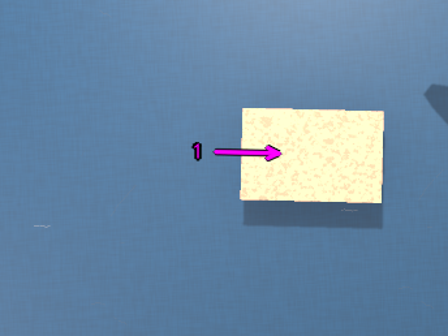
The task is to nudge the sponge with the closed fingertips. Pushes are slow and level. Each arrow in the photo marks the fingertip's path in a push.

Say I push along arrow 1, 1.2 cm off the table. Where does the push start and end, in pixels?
From [216, 151] to [278, 153]

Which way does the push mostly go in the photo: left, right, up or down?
right

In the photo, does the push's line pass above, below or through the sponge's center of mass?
Through it

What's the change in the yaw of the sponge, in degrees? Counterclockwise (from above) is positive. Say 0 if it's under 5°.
0
